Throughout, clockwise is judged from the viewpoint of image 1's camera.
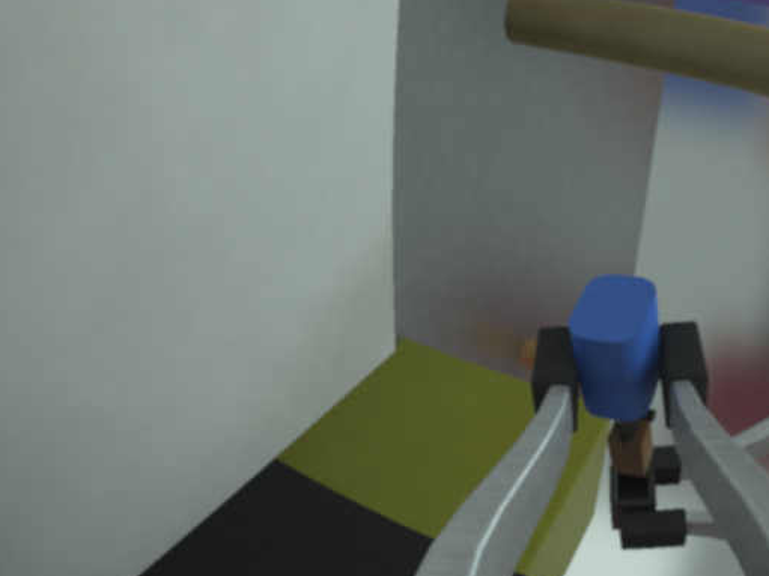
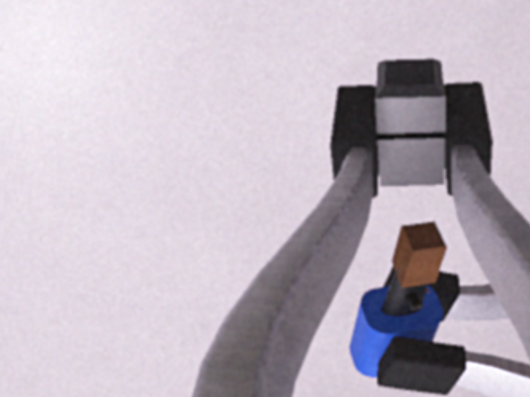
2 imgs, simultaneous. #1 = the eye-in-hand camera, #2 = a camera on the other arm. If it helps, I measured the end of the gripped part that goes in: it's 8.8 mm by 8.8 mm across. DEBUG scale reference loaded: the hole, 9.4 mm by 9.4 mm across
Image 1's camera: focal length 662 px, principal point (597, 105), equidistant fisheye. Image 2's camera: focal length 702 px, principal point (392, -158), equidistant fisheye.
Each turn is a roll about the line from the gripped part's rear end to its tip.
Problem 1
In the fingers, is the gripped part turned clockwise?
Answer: Yes

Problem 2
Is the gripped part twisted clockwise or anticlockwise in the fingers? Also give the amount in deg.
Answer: Clockwise, 18°

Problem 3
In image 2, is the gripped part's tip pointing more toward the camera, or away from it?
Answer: Toward
